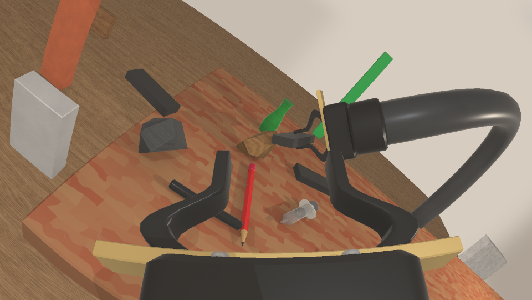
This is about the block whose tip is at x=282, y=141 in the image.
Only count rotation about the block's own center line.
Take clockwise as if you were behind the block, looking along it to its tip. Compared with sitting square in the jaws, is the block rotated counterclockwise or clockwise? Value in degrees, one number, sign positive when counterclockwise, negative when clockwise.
22

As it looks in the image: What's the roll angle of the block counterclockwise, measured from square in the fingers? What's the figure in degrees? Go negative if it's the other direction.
-22

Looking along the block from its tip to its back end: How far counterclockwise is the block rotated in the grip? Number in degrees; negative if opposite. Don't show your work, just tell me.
-22

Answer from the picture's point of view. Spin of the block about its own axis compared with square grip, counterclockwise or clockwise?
Clockwise
